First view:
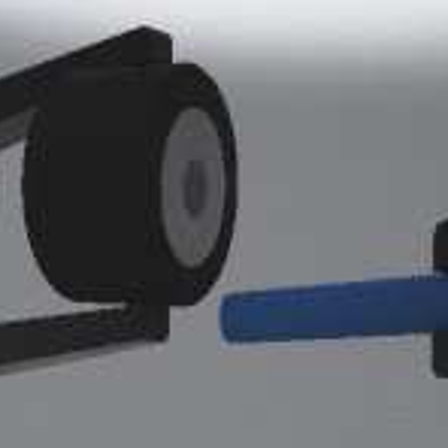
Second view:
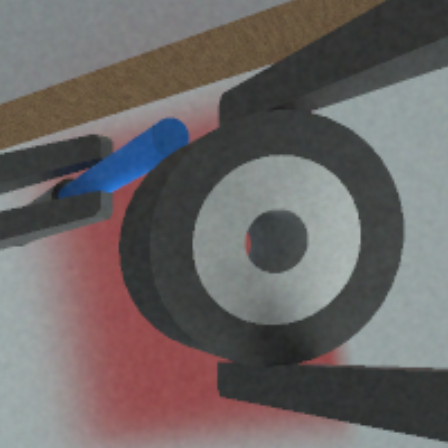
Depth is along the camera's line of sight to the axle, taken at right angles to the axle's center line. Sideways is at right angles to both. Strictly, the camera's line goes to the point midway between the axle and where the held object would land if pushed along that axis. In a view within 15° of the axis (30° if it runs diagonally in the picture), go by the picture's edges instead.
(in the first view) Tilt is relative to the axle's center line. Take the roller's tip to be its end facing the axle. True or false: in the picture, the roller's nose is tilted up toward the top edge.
False
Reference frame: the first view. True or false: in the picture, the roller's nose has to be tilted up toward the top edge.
True
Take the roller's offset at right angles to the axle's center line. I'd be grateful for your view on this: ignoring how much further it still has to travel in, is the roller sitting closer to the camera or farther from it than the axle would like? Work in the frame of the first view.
farther
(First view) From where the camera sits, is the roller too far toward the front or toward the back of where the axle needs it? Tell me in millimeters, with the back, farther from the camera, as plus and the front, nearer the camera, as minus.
+9 mm
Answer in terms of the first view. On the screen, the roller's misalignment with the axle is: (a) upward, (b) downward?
(a) upward
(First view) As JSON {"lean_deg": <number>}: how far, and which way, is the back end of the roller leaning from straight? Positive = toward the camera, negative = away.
{"lean_deg": 8}
